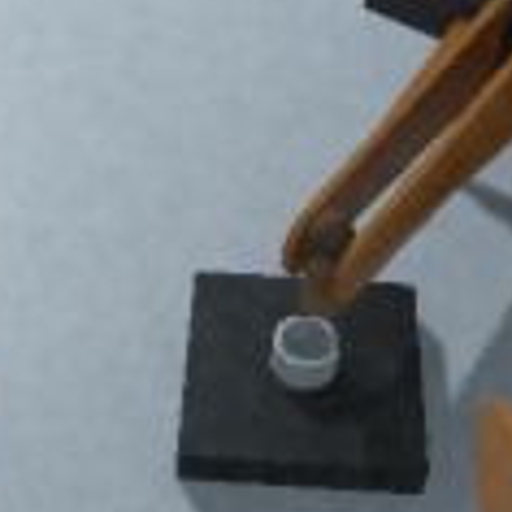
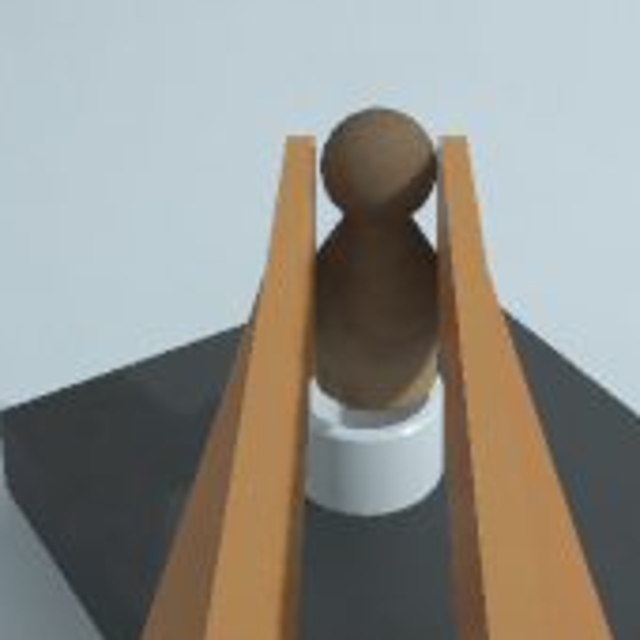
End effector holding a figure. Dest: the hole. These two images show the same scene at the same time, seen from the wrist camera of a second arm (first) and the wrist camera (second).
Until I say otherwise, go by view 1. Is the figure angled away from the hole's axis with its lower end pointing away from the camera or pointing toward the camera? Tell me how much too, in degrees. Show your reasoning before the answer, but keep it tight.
If it were straight, the figure would be seen about 42° from end-on
It's seen about 42° from end-on
Its top leans 42 - 42 = 0°
=> 0 degrees

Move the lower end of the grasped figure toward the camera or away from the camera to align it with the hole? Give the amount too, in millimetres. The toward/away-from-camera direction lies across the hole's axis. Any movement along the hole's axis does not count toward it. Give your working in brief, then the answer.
View 1: lower end at x=323, y=301, hole at x=306, y=339
View 2: lower end at x=374, y=375, hole at x=366, y=388
Let g be the gap along the axis, d the offset away from view 1's camera, and s the offset to the right in view 1
s ≈ 2.7 mm
In view 1 it looks 10.4 mm out along the axis: 0.64 g + 0.77 d - 0.01 s = 10.4
In view 2 it looks 1.3 mm out along the axis: 0.8 g - 0.53 d - 0.27 s = 1.3
Solving: g = 7.4 mm, d = 7.4 mm
=> 7.4 mm toward

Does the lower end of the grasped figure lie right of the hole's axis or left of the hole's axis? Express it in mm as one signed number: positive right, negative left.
2.7
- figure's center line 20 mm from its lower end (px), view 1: x=329, y=246
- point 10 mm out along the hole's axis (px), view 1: x=310, y=314
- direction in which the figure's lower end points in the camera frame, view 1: [-0.01, 0.68, 0.73]
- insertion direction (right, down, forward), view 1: [-0.03, 0.68, 0.74]
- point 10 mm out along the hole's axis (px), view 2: x=366, y=311
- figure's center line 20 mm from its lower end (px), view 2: x=378, y=206
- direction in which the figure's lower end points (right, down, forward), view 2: [-0.02, 0.93, 0.37]
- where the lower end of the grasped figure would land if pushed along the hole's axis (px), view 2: x=374, y=434
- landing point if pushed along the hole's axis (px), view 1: x=320, y=319
